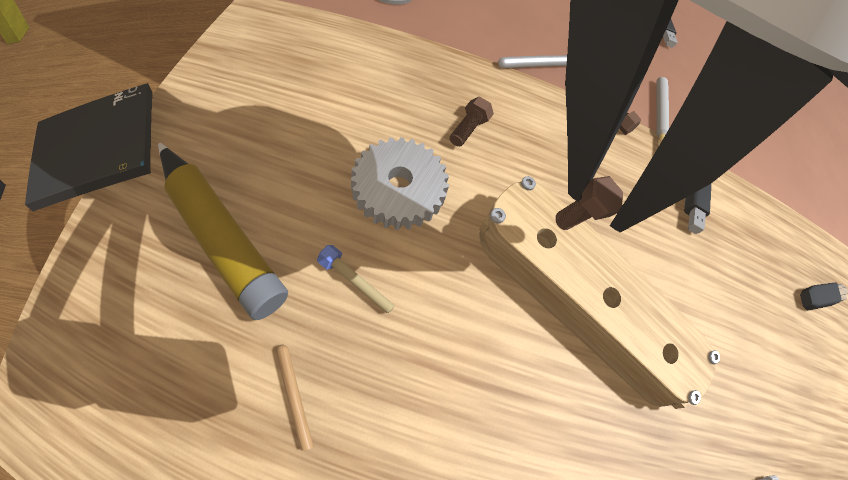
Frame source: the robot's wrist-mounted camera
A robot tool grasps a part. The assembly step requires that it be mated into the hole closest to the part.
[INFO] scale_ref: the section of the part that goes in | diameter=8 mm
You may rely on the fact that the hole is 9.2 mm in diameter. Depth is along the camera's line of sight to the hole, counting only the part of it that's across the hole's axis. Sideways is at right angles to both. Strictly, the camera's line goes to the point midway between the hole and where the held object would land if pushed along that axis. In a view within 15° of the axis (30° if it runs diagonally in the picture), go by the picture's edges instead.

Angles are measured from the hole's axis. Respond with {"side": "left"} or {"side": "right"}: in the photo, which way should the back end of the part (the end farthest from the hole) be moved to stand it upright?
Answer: {"side": "left"}

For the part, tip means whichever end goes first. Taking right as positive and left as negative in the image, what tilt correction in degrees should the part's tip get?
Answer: 10°

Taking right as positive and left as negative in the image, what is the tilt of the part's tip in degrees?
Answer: -10°

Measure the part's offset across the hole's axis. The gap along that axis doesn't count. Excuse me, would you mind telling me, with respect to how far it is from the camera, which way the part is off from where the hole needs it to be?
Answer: Too near the camera

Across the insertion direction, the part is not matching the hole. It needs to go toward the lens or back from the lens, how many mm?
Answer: Back from the lens, 2 mm.
